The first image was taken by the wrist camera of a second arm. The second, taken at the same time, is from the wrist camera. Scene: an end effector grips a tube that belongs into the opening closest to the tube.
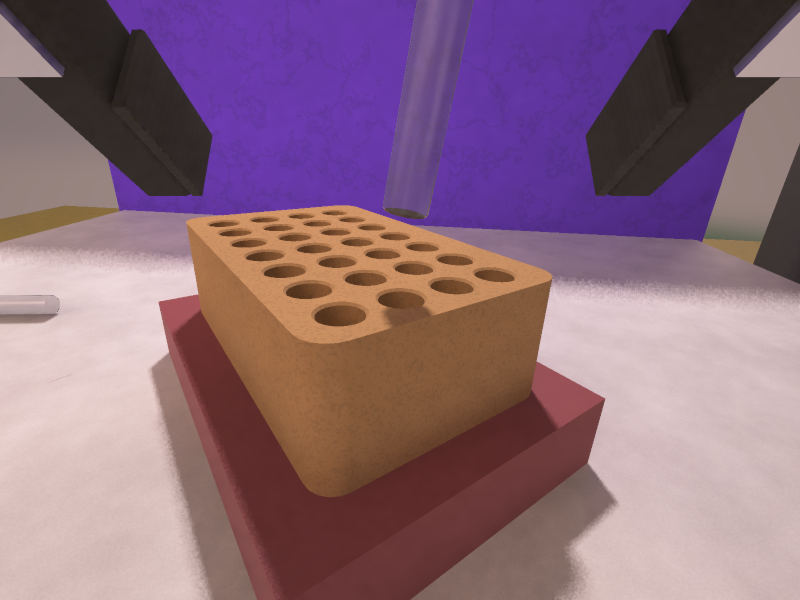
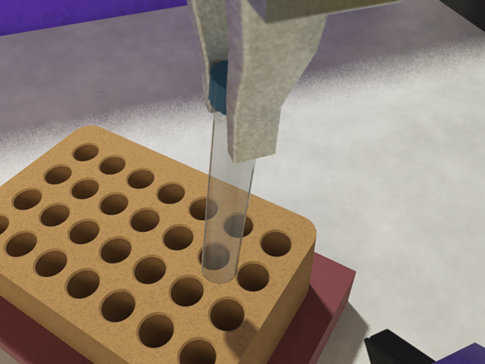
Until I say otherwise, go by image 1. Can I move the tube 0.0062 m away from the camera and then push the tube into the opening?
No. That move goes the wrong way. Tilt the tube's upper end 9 degrees left, pivoting on its tip. Move the tube 0.0062 m toward the camera. Then slide it straight in.
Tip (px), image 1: (405,213)
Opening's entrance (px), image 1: (401,297)
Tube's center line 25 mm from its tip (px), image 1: (420,129)
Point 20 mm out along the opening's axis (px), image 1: (403,238)
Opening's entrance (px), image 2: (227,313)
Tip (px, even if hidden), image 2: (218,269)
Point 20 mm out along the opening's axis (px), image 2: (224,290)
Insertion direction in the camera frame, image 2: [0.03, 0.69, 0.72]
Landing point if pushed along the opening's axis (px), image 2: (222,302)
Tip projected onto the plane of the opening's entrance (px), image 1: (402,290)
